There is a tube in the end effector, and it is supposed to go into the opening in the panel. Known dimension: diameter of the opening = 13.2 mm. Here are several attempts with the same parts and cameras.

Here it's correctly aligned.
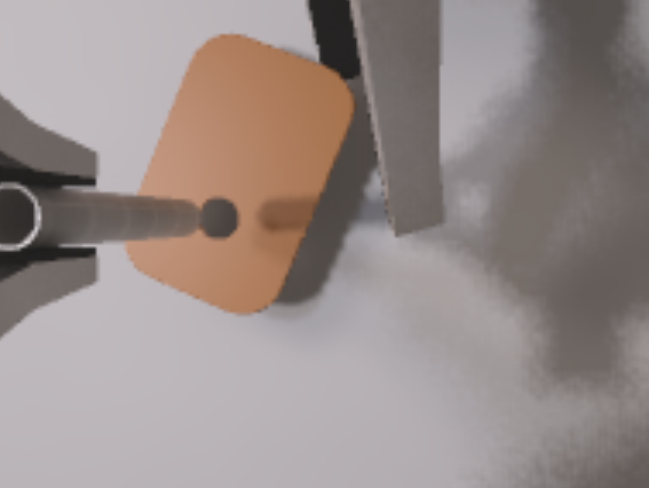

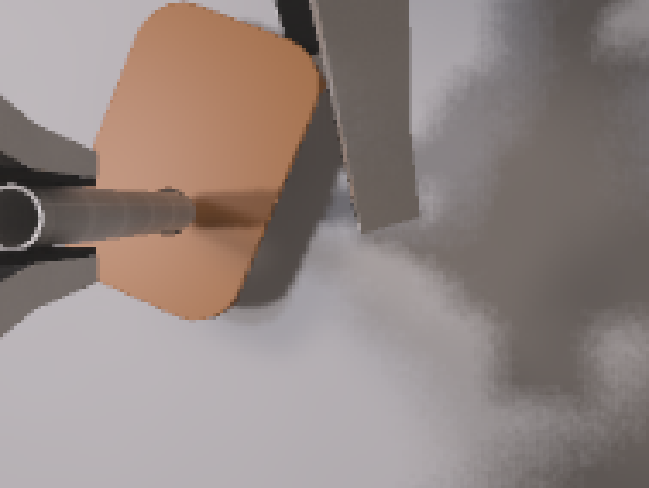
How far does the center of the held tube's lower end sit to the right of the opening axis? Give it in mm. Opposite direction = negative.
6

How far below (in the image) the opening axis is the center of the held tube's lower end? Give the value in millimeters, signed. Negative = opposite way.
0

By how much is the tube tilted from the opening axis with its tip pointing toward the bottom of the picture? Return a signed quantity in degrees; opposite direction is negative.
-1

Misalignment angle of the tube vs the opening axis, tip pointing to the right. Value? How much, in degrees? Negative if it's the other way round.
-1

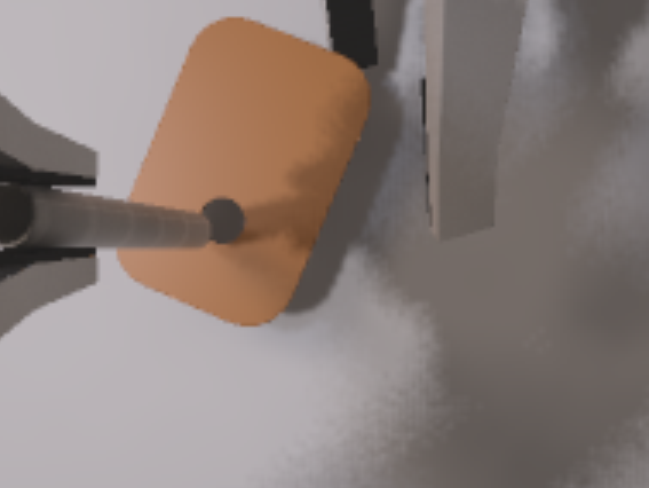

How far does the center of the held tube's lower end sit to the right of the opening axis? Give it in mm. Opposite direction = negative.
-5

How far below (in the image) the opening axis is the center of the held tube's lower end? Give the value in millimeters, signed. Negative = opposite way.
3

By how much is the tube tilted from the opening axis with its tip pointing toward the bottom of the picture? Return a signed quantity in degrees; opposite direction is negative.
2

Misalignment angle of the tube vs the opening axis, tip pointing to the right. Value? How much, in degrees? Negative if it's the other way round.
7

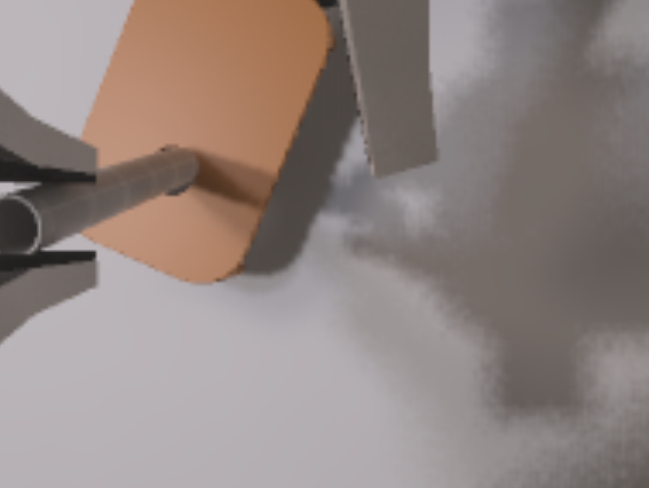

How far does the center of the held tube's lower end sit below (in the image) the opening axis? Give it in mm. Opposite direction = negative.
-2

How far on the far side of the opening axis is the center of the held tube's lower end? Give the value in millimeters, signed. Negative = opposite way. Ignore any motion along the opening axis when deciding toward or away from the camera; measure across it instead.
-3

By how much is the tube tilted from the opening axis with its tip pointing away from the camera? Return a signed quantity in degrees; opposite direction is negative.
2

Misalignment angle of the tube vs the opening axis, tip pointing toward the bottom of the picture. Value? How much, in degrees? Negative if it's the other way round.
-8

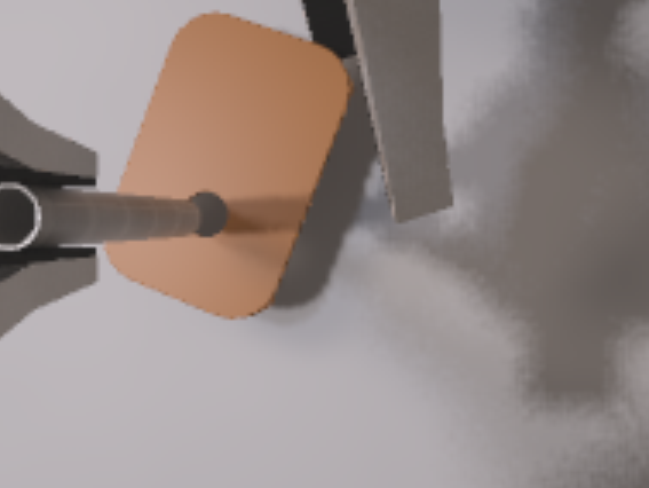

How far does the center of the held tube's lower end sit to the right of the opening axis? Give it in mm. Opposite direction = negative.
-1

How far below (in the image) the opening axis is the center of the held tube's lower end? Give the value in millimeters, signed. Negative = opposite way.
1

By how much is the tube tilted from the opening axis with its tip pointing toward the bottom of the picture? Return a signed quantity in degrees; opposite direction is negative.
-1

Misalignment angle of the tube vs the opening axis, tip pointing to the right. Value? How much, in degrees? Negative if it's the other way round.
-1

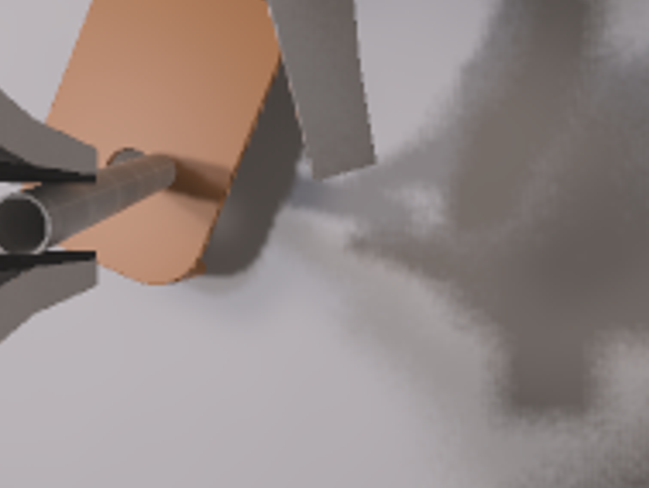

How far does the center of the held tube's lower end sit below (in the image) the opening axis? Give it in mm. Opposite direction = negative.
-2

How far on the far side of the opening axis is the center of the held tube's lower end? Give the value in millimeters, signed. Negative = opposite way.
-9

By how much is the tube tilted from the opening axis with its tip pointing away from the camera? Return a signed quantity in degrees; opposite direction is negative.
6

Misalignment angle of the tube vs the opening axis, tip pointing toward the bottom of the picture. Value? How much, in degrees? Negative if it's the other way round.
-7

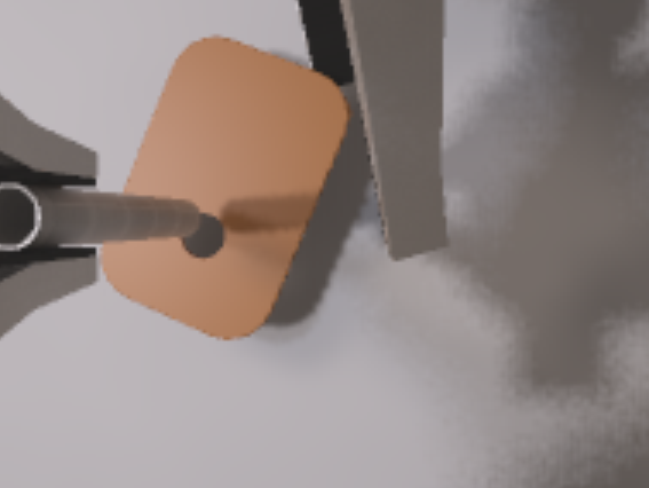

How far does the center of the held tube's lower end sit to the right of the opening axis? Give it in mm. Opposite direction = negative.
0

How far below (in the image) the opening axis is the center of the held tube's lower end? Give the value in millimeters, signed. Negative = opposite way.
-5

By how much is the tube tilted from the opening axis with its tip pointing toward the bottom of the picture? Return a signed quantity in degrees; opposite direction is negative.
0

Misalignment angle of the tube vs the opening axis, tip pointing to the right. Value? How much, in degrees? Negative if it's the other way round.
0

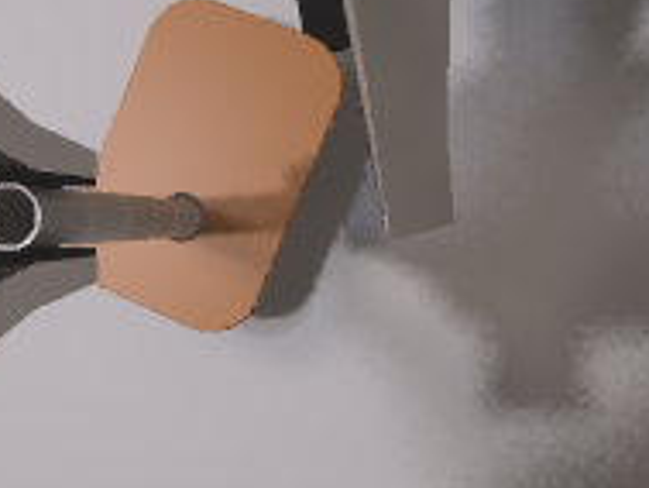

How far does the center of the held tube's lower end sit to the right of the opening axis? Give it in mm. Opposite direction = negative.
1

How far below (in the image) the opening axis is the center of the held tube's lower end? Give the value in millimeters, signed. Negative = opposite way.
0

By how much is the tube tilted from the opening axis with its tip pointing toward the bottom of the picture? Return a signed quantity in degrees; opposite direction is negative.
0

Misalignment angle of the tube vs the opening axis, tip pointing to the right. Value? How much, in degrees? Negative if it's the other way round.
0
